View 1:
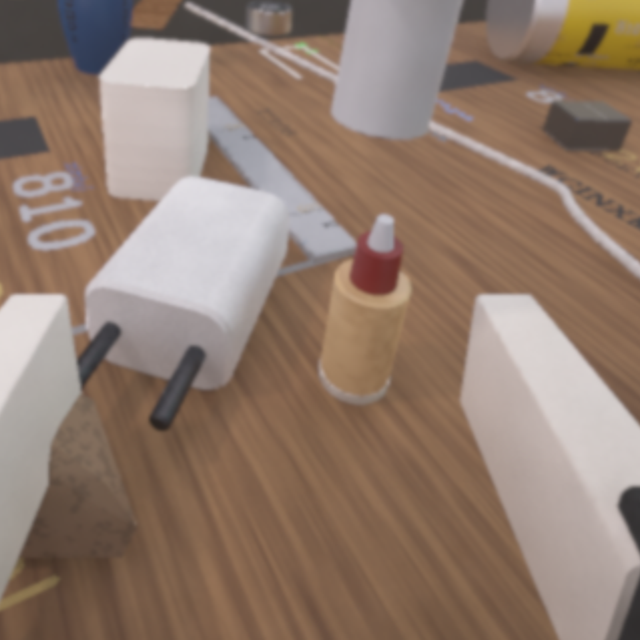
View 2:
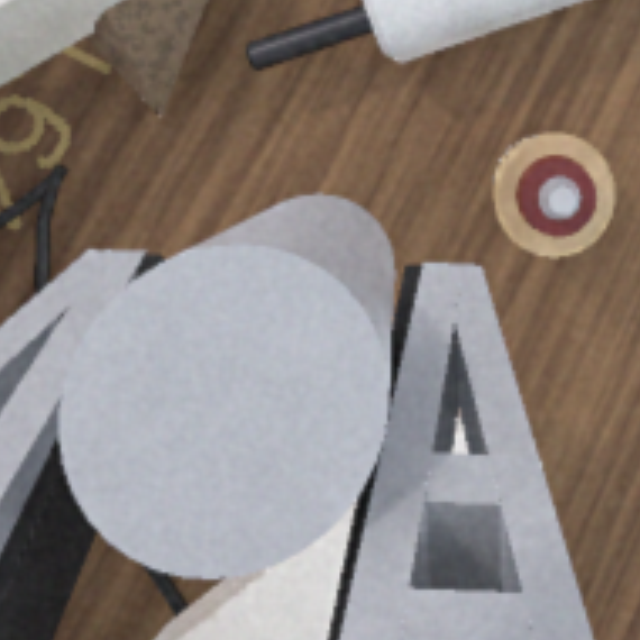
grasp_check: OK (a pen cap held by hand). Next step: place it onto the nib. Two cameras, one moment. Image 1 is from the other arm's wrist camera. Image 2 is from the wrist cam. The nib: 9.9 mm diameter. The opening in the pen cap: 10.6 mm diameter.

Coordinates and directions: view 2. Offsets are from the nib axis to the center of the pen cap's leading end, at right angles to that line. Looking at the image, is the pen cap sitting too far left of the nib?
Yes

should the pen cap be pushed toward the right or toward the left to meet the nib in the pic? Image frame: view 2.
toward the right

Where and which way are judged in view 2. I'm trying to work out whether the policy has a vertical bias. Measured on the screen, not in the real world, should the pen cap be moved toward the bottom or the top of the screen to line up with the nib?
Top

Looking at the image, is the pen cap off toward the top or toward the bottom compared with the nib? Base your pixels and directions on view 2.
It's off toward the bottom of the image.

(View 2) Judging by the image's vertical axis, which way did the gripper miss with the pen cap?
Down

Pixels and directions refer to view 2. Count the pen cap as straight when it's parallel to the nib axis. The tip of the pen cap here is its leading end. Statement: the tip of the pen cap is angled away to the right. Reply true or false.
false

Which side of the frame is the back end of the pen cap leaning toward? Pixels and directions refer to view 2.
Right
